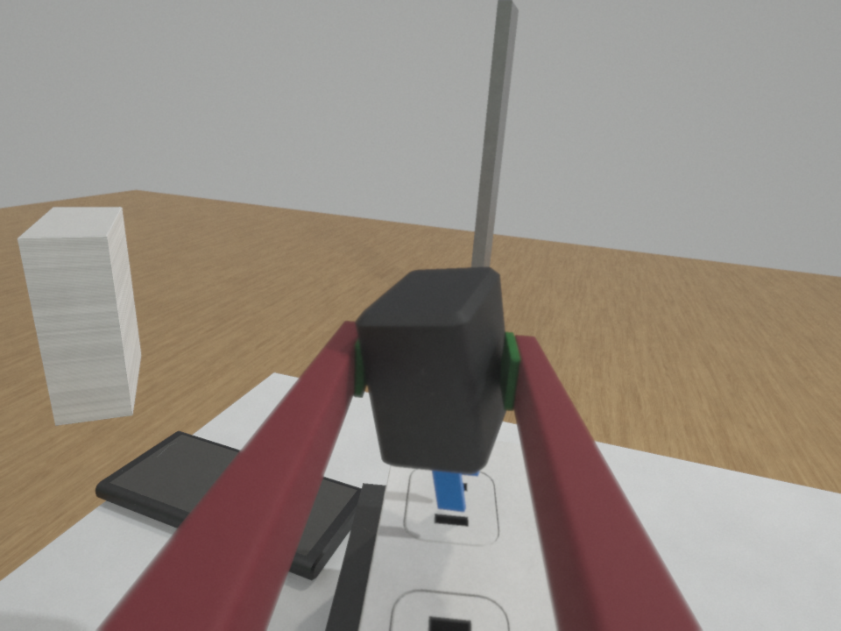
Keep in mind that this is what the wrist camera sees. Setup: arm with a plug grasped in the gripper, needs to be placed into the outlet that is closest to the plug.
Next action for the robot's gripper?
Swing the plug's top 12° to the right, pivoting on its leading end. Twist it 16° anticlockwise, as seen from its top. Shift the plug 2 mm to the left and 5 mm away from the viewer. Then push it straight in.
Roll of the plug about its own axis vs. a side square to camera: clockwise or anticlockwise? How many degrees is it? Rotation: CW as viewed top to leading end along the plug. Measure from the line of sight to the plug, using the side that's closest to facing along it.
21° clockwise
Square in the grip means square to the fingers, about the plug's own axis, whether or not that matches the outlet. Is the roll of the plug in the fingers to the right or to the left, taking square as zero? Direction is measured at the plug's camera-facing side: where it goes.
Left
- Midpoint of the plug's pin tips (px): (459, 491)
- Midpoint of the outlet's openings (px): (451, 502)
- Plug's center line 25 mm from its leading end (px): (446, 397)
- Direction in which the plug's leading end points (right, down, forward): [0.14, 0.93, 0.34]
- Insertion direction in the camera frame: [-0.06, 0.93, 0.35]
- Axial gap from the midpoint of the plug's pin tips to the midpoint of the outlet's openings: 8 mm
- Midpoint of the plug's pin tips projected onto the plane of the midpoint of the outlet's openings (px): (456, 518)
